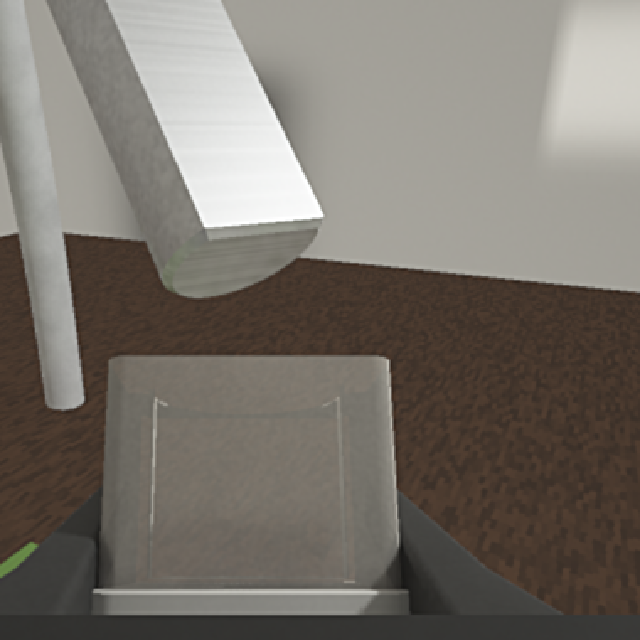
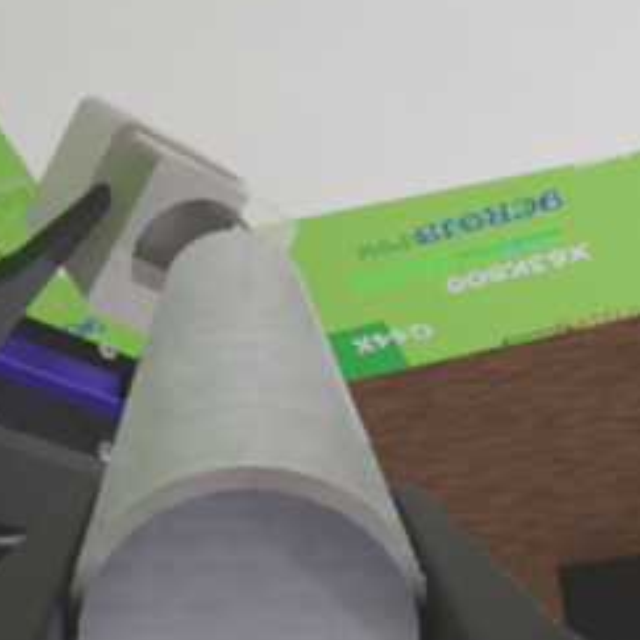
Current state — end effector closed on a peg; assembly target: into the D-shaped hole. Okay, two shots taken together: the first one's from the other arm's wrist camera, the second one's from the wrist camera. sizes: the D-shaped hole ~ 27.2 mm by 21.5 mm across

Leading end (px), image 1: (246, 257)
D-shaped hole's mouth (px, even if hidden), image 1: (246, 392)
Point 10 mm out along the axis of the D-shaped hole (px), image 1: (246, 327)
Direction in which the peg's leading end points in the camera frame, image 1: [0.38, 0.91, -0.19]
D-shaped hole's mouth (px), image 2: (195, 264)
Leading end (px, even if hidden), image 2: (233, 300)
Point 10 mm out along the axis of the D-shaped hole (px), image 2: (212, 280)
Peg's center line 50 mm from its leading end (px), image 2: (236, 374)
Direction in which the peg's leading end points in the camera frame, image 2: [-0.01, -0.25, 0.97]
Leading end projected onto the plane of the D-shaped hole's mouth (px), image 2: (195, 265)
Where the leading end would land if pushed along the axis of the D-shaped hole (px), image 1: (247, 392)

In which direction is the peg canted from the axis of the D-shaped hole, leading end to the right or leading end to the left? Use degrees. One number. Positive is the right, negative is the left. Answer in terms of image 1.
22.4

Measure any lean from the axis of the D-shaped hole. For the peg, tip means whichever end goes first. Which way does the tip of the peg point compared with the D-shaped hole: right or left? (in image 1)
Right

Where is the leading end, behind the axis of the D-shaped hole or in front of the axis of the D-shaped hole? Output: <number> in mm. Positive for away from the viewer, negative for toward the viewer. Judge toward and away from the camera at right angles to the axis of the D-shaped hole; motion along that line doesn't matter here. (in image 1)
0.0

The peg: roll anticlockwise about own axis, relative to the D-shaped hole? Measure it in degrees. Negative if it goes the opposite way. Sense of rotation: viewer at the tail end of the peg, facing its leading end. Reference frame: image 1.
29.1

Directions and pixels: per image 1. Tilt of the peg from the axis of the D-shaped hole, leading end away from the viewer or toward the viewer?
Away
